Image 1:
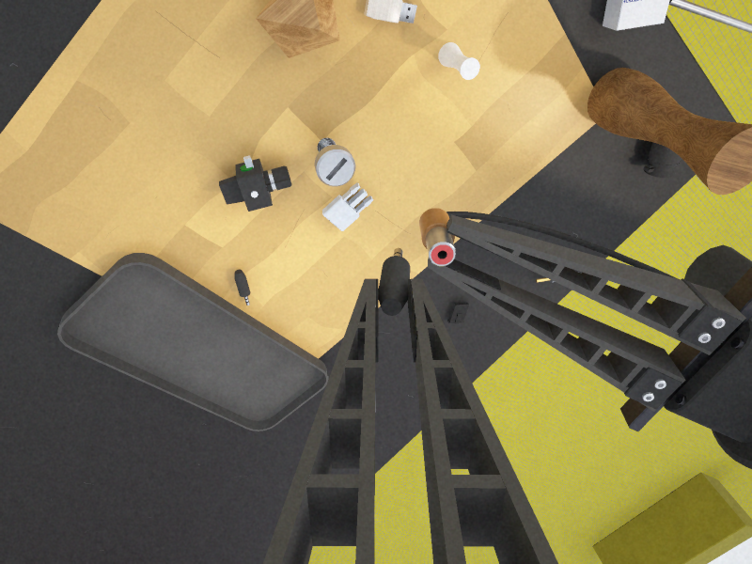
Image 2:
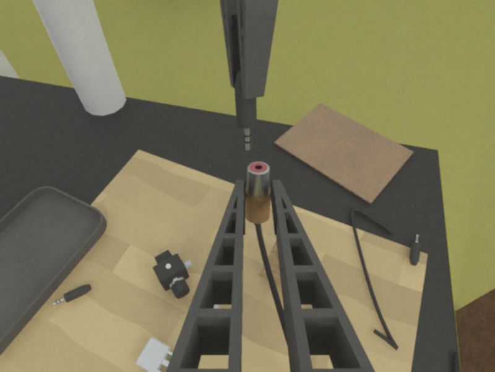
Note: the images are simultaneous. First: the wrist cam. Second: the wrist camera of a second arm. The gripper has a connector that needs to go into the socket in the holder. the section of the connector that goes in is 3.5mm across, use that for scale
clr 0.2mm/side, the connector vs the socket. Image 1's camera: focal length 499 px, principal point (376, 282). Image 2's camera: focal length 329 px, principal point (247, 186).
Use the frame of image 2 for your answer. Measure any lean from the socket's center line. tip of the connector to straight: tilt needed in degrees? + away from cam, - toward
+5°
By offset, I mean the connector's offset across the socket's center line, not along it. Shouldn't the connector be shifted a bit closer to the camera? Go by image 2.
Yes
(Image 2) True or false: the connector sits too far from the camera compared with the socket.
True
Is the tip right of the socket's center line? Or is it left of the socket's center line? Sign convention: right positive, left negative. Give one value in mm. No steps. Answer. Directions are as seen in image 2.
-5.7
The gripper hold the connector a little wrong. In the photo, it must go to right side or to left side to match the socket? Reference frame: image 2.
Right side
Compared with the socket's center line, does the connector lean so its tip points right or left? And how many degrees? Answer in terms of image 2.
right, 2°
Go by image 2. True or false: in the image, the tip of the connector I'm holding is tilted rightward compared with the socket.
True
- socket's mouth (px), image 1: (442, 254)
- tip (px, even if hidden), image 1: (398, 251)
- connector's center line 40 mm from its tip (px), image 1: (391, 306)
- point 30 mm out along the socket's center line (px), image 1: (452, 294)
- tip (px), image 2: (247, 149)
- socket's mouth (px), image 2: (258, 167)
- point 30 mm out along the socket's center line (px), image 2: (259, 110)
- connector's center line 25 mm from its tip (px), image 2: (245, 103)
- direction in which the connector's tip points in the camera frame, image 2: [0.04, 0.84, 0.54]
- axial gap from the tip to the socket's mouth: 0.3 mm
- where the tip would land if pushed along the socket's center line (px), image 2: (247, 149)
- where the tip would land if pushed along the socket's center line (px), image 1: (398, 250)
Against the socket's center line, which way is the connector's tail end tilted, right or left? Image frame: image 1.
left
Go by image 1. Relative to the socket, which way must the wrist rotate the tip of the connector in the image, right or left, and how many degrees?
Left, 5 degrees
